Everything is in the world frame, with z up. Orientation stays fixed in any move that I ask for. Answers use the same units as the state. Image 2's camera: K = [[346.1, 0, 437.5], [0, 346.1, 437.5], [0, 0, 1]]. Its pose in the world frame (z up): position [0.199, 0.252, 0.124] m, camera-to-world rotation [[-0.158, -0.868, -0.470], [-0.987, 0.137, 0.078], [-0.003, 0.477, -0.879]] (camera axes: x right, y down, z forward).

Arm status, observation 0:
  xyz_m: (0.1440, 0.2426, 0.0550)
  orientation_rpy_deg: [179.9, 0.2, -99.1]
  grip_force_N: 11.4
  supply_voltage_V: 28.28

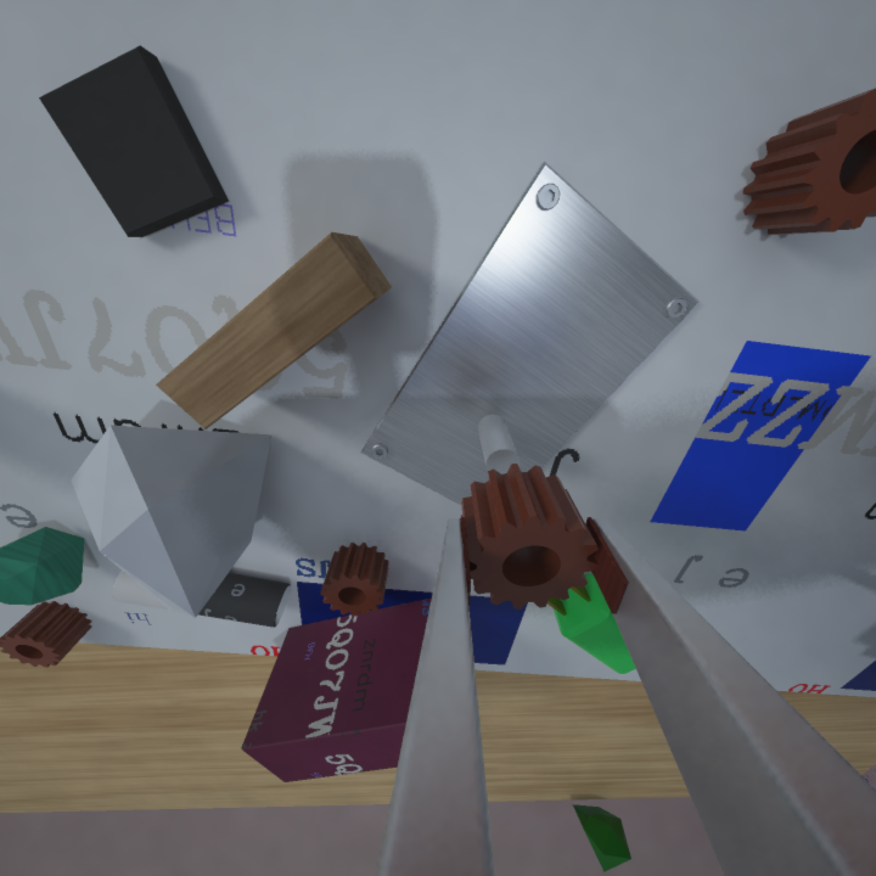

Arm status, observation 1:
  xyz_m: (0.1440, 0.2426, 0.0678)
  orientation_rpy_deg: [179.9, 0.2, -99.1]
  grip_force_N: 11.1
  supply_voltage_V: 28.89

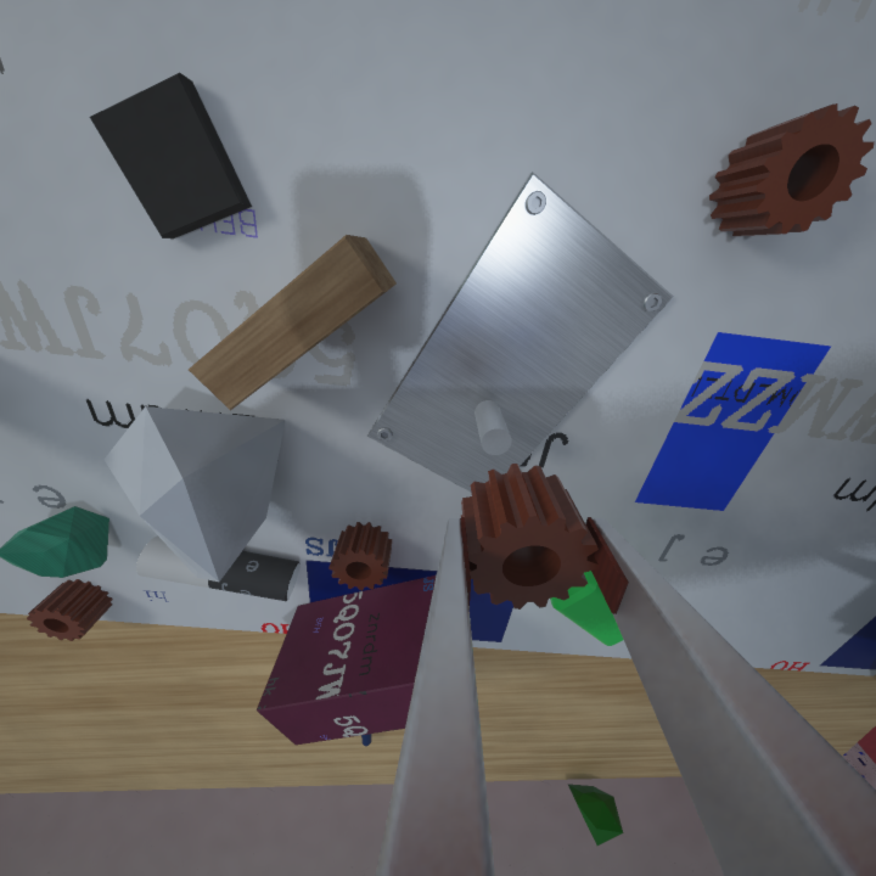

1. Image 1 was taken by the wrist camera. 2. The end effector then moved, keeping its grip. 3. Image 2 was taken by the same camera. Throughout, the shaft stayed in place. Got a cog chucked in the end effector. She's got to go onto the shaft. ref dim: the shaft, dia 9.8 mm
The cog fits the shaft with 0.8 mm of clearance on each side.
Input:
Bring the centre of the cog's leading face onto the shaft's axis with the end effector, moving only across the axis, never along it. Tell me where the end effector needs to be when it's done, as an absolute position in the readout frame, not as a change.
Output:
(0.1437, 0.2421, 0.0678)

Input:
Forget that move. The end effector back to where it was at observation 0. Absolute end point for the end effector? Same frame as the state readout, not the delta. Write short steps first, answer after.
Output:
Now at (0.1440, 0.2426, 0.0678)
Move by (0.0000, 0.0000, -0.0128)
x: 0.1440 + 0.0000 = 0.1440
y: 0.2426 + 0.0000 = 0.2426
z: 0.0678 - 0.0128 = 0.0550
Answer: (0.1440, 0.2426, 0.0550)

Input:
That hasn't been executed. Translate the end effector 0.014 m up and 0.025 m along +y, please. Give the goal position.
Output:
(0.1440, 0.2676, 0.0818)
